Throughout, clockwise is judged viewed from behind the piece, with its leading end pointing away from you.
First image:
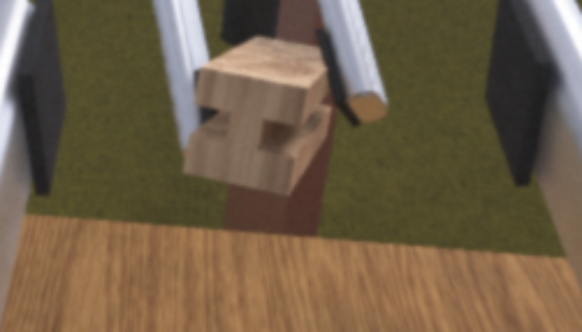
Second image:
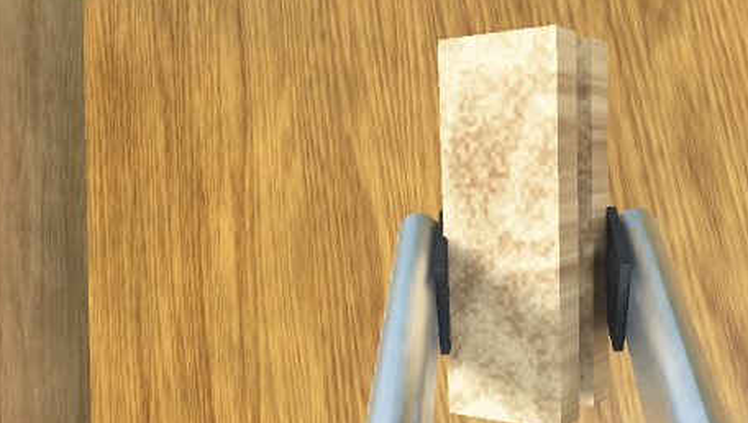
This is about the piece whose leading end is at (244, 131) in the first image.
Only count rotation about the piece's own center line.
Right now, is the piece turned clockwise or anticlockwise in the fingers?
Anticlockwise
